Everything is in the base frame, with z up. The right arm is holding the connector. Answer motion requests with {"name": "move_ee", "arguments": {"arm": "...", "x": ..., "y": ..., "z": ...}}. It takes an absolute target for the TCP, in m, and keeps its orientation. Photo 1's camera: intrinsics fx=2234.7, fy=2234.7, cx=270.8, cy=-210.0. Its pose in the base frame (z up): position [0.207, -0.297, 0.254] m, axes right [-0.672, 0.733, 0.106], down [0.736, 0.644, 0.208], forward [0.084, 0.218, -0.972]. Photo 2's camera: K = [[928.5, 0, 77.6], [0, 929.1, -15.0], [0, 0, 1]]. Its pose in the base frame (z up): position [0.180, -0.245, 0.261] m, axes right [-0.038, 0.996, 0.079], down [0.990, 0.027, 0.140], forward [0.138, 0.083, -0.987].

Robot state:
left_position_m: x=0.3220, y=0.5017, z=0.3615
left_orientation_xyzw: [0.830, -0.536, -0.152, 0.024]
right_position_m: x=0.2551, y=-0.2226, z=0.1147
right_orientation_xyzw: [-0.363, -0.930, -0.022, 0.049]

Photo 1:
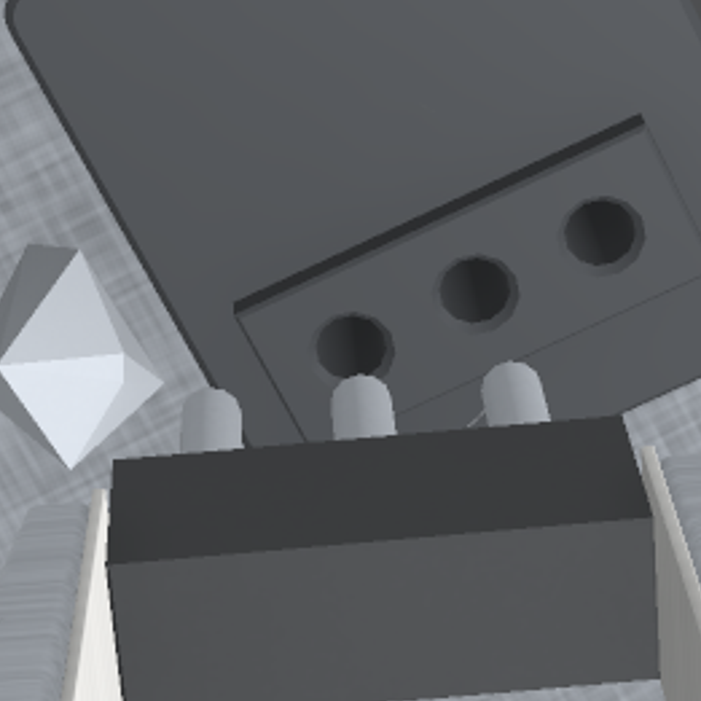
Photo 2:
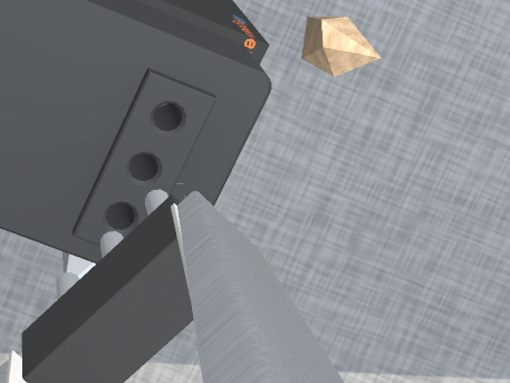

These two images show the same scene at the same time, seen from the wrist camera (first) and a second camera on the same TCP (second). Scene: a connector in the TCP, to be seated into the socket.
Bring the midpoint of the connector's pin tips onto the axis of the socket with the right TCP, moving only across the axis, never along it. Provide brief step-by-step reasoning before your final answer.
Now at x=0.2551, y=-0.2226, z=0.1147
Move by x=-0.0079, y=0.0074, z=0.0010
x: 0.2551 - 0.0079 = 0.2472
y: -0.2226 + 0.0074 = -0.2152
z: 0.1147 + 0.0010 = 0.1157
So: {"name": "move_ee", "arguments": {"arm": "right", "x": 0.2472, "y": -0.2152, "z": 0.1157}}
